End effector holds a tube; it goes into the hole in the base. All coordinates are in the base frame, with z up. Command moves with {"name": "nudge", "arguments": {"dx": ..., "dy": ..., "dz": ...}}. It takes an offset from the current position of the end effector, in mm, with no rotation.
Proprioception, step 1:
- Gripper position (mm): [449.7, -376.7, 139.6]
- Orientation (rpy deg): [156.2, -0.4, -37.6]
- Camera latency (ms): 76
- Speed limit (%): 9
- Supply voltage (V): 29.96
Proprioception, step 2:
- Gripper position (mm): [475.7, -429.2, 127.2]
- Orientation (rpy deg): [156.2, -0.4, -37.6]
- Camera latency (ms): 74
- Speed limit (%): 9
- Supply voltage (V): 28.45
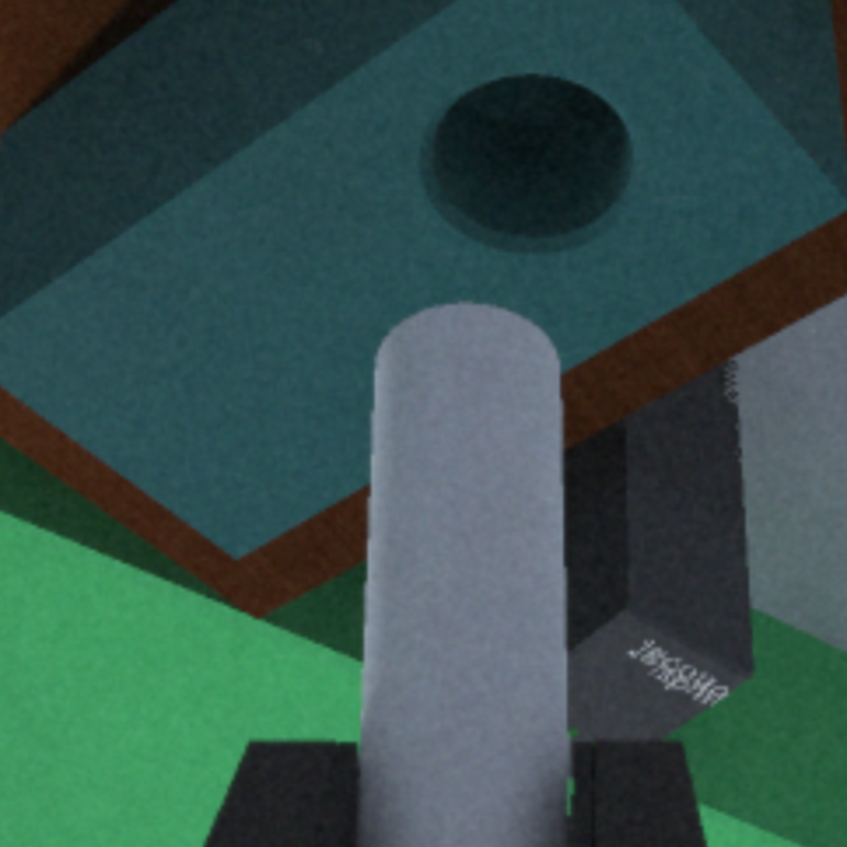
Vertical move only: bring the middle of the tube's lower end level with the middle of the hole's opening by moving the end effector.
{"name": "nudge", "arguments": {"dx": 0.0, "dy": 0.0, "dz": -23.0}}

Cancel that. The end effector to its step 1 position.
{"name": "nudge", "arguments": {"dx": -26.0, "dy": 52.5, "dz": 12.4}}
